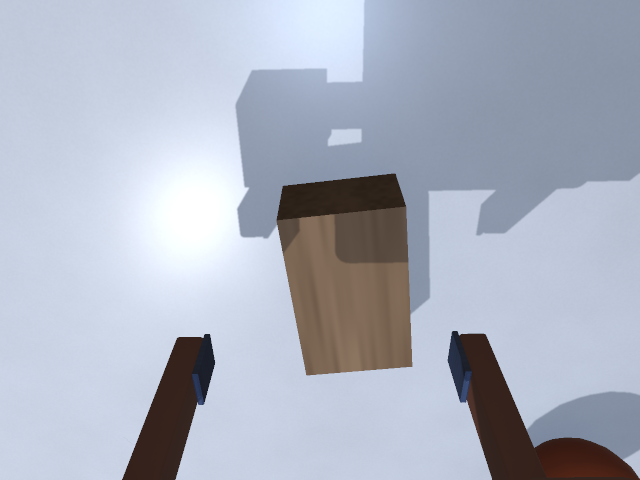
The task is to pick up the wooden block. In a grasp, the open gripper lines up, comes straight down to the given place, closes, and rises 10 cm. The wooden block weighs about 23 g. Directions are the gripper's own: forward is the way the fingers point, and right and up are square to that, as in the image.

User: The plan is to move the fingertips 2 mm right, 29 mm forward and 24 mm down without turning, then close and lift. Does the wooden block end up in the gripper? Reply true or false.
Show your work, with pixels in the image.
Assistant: Open fingertips: [246, 340] and [429, 338]
Their height above the table: 6 mm
Way in: clear.
The fingers overlap it by 15 mm from their tips.
Width at the pads: 32 mm
Once gripped, the pads press on it head-on.
Weight: about 23 g
Center of mass: [349, 278], 26 mm horizontally from the middle of where it's gripped
The pads can hold that.
Answer: true
